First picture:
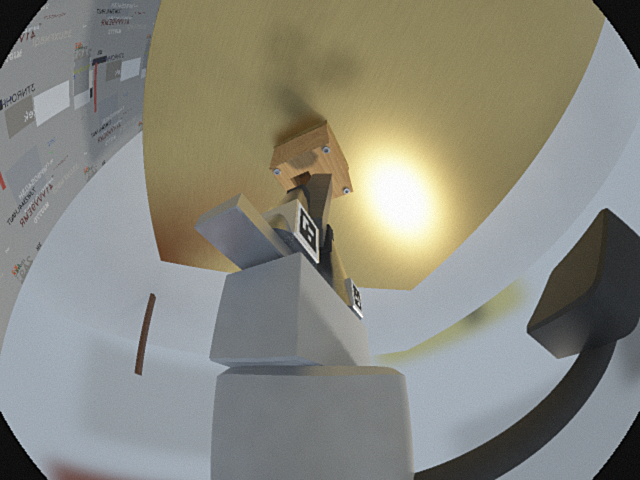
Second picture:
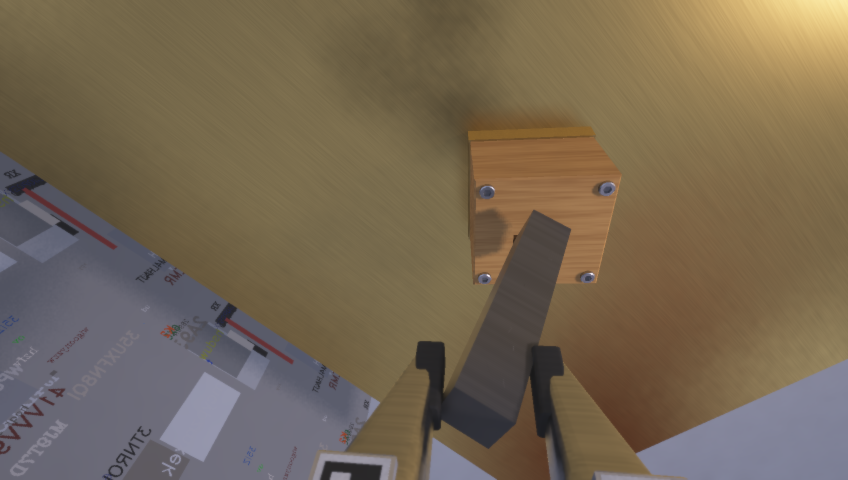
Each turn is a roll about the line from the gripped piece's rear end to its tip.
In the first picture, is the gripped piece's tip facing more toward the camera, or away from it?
away
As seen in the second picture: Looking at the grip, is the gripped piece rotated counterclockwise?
no
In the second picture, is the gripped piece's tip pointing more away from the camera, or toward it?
away
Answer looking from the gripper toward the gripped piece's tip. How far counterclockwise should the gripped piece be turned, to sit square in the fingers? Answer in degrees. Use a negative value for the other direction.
22
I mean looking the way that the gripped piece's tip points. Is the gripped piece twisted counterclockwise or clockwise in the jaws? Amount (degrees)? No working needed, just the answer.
22° clockwise
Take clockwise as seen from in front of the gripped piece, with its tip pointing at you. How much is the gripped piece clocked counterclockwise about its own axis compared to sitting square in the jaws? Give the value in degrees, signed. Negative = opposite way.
22
